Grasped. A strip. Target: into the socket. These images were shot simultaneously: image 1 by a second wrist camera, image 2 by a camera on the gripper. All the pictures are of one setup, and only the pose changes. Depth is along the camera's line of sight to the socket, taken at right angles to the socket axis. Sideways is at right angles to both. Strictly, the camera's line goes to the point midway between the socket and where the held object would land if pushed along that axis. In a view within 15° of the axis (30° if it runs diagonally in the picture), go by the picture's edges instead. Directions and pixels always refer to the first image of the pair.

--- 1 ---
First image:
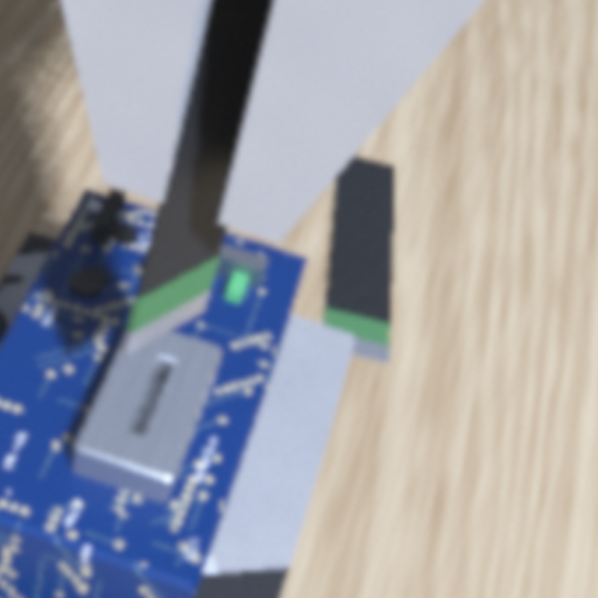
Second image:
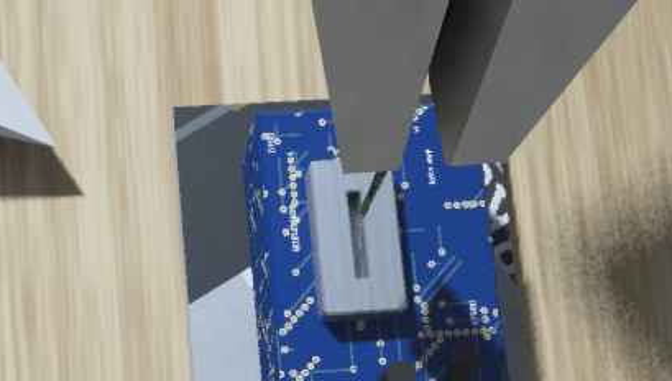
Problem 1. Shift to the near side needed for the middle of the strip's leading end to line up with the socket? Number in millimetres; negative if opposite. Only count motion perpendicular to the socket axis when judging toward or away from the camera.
-2
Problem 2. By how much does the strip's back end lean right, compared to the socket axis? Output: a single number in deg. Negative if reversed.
+2
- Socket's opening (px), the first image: x=152, y=394
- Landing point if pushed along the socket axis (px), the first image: x=146, y=407

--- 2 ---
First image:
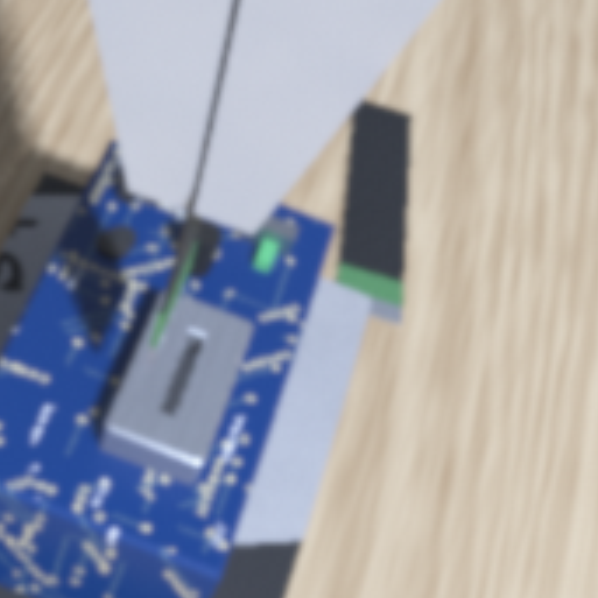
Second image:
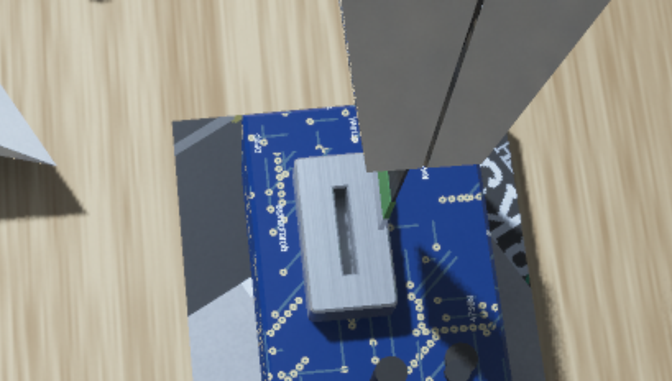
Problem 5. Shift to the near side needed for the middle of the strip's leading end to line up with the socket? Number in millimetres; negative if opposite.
-2
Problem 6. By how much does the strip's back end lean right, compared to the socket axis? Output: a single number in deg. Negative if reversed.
-2
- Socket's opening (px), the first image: x=182, y=371
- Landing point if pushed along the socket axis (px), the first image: x=148, y=374

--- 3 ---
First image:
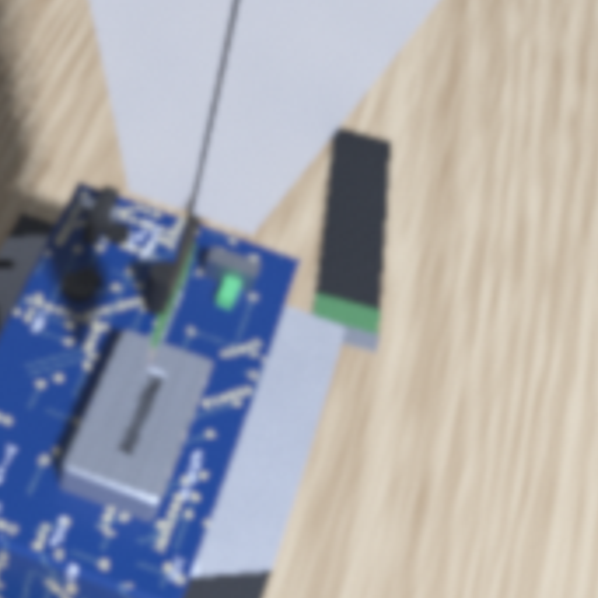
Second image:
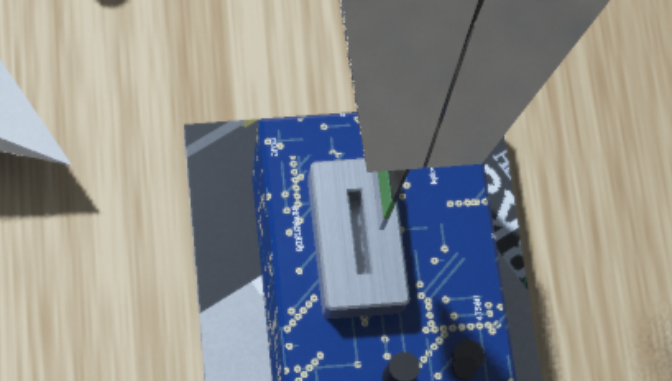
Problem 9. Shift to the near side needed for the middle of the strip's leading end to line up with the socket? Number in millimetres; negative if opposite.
0
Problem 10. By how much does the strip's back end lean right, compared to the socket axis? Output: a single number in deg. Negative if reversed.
0
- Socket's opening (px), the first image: x=141, y=410
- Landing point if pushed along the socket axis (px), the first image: x=141, y=410

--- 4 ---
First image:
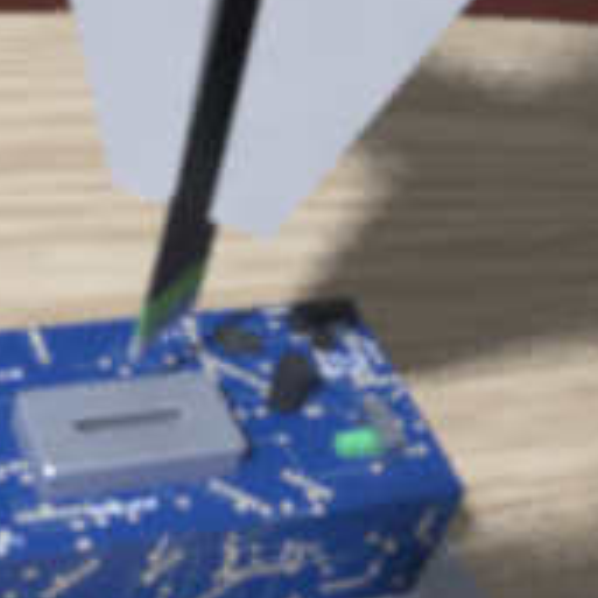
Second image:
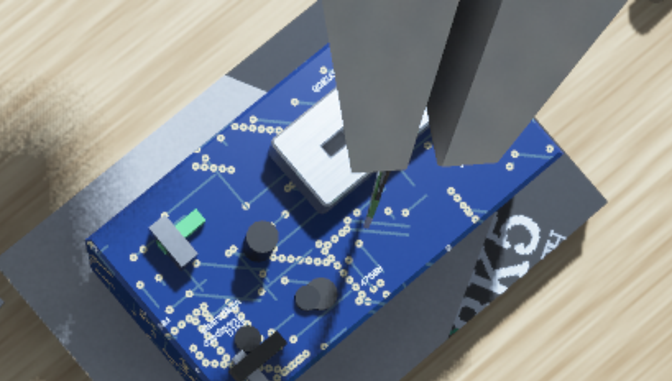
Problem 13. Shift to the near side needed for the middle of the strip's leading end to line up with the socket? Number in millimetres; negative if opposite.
+11
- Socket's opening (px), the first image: x=132, y=417
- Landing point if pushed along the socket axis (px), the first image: x=156, y=357

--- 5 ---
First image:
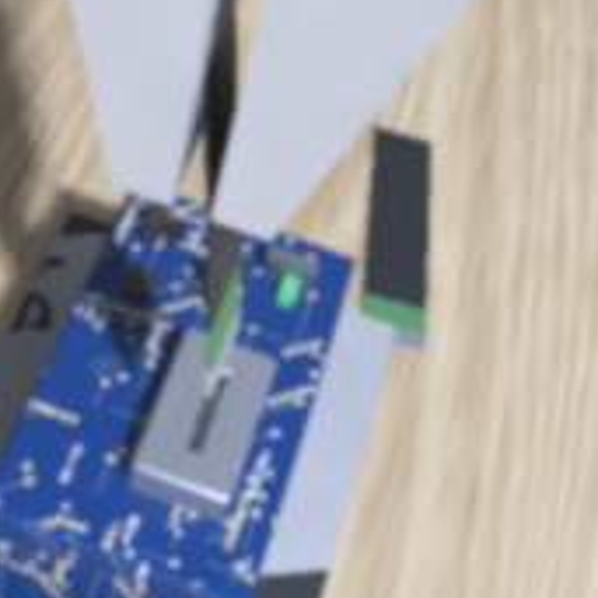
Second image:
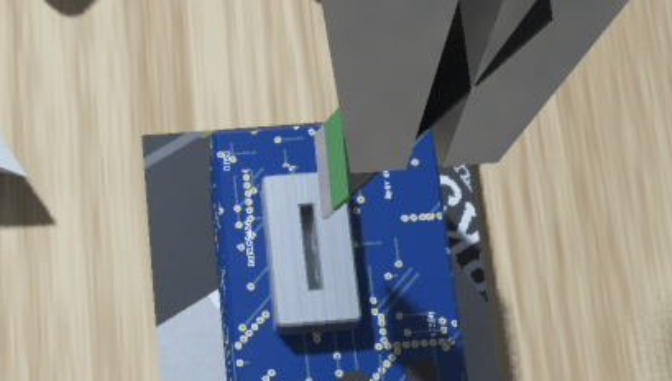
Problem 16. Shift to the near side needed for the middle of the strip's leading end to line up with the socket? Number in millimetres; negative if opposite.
-5
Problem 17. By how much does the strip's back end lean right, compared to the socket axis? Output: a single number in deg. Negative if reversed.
-14
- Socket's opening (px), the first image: x=208, y=409
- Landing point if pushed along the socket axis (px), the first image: x=196, y=435
